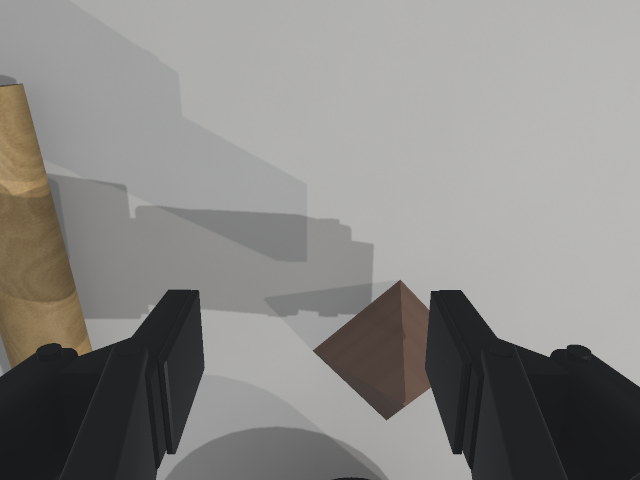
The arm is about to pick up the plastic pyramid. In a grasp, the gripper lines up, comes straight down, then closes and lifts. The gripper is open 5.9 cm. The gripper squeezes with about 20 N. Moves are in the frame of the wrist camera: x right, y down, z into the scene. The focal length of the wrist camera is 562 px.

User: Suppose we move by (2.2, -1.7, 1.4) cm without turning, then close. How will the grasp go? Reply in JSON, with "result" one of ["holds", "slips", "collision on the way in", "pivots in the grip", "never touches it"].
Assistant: {"result": "never touches it"}

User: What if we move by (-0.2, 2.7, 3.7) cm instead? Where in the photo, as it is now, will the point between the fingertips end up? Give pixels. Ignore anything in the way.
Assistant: (310, 393)
